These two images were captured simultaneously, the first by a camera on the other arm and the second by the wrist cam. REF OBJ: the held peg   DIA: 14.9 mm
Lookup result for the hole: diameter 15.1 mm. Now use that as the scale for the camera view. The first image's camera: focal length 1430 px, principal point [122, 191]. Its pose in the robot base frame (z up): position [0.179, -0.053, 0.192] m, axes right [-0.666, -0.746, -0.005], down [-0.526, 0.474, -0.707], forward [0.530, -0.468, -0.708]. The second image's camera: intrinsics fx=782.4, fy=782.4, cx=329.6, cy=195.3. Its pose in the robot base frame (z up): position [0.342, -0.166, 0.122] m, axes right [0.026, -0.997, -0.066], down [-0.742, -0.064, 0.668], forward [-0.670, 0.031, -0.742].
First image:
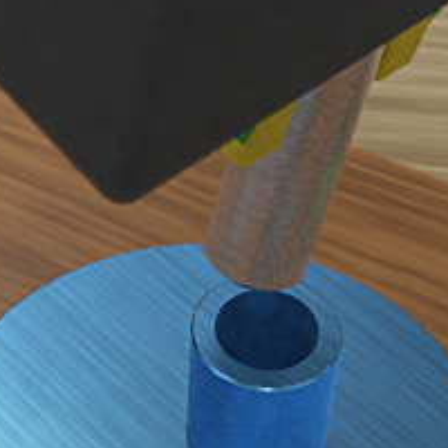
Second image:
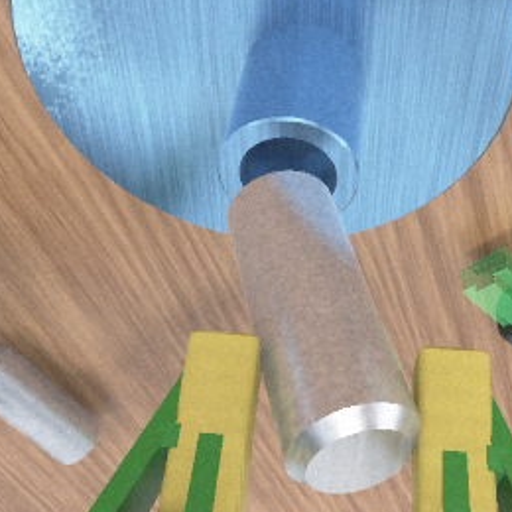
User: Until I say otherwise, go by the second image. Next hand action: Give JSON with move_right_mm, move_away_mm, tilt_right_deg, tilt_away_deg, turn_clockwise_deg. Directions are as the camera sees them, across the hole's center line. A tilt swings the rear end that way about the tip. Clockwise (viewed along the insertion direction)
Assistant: {"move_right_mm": 0.8, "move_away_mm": 3.5, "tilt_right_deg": -18, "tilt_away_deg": 4, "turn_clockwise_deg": 0}
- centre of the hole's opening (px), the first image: [266, 328]
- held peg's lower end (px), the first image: [251, 267]
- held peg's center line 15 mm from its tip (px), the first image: [280, 178]
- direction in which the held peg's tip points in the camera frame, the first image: [-0.21, 0.83, 0.51]
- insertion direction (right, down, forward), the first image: [0.01, 0.71, 0.71]
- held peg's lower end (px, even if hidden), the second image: [277, 205]
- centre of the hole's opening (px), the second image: [288, 176]
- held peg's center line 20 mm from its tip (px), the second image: [311, 311]
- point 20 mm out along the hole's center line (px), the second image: [272, 273]
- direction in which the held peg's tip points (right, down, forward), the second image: [-0.25, -0.63, 0.73]
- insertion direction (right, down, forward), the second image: [0.07, -0.67, 0.74]
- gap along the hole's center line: 10.4 mm
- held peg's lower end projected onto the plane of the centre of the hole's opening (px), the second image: [285, 158]
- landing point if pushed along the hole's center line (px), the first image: [247, 315]
